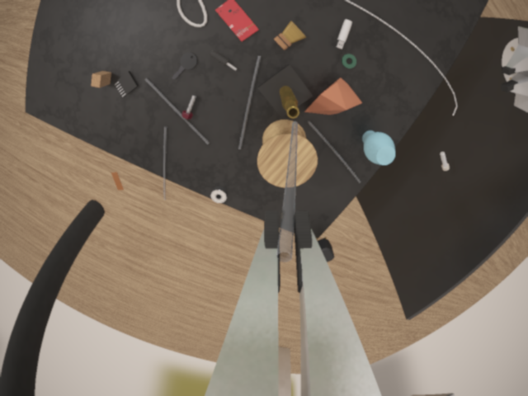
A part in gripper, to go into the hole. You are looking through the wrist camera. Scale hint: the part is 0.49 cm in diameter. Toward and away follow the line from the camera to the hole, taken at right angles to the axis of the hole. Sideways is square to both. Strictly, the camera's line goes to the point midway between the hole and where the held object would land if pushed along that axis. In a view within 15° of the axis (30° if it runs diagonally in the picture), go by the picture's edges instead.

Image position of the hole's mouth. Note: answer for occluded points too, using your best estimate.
(293, 112)
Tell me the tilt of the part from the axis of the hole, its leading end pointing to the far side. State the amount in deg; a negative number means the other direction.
5
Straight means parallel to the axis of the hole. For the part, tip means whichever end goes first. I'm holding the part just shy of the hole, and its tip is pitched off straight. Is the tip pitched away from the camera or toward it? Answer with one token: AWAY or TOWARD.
AWAY
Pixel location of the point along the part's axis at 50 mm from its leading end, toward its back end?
(293, 142)
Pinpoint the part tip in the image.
(294, 124)
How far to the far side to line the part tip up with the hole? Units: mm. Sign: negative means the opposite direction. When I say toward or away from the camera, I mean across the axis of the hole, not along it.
-4
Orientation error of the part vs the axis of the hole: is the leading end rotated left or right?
right
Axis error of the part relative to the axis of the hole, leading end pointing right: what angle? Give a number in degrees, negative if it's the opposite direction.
5
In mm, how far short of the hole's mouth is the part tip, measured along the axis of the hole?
Hard to tell from this far: probably 15 to 40 mm. A closer look would help.
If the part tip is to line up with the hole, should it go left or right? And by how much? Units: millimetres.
right, 2 mm
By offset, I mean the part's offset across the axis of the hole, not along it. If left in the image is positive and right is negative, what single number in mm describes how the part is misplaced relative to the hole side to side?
+2 mm
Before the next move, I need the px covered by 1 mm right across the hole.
1.0
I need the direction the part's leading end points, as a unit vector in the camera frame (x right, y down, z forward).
[0.14, -0.54, 0.83]
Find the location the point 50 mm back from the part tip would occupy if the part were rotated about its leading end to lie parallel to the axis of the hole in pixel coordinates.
(301, 145)
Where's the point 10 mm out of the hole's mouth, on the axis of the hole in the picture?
(294, 115)
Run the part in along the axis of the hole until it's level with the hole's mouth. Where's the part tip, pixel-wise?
(292, 116)
